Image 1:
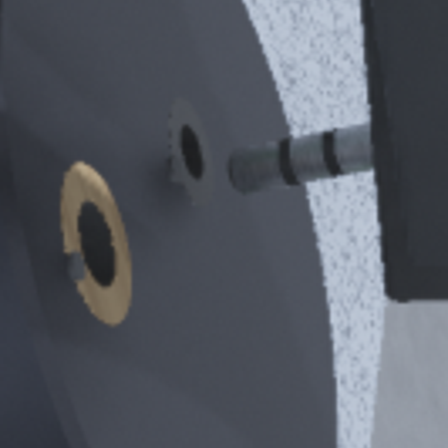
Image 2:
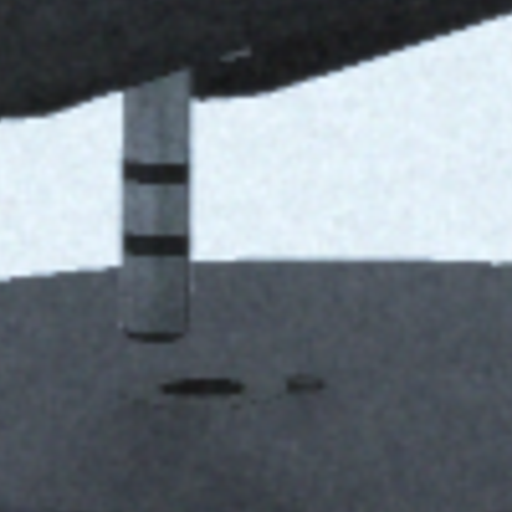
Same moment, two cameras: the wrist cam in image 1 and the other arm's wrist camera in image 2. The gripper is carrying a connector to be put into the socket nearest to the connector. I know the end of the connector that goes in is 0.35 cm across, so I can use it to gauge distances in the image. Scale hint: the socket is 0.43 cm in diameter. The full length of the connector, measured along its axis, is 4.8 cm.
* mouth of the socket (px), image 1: (191, 152)
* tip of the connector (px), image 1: (234, 172)
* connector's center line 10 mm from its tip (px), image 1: (359, 148)
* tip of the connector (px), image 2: (154, 338)
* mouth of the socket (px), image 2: (203, 389)
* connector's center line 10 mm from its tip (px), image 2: (157, 132)
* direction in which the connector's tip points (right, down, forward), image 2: [-0.02, 1.00, -0.09]
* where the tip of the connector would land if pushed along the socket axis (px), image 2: (155, 378)
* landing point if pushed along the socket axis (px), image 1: (210, 178)
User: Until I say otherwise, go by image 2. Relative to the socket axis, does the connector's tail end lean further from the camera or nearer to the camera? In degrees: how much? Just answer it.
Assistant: further, 1 deg
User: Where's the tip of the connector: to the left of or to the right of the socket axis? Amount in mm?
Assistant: left, 2 mm
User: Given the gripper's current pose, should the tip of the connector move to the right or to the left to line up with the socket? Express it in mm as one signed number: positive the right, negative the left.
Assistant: +2
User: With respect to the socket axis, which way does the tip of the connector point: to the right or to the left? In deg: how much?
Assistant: left, 3 deg
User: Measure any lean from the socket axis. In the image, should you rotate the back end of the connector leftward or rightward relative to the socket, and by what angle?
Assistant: Leftward, 3°
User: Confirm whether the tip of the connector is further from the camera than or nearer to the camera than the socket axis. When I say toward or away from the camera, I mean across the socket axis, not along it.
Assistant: further
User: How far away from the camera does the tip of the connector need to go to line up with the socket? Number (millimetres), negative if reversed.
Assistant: -3
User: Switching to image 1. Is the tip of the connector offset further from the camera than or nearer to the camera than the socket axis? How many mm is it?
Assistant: further, 3 mm
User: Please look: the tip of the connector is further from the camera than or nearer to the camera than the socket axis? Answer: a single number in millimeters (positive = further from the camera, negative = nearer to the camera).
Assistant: +3
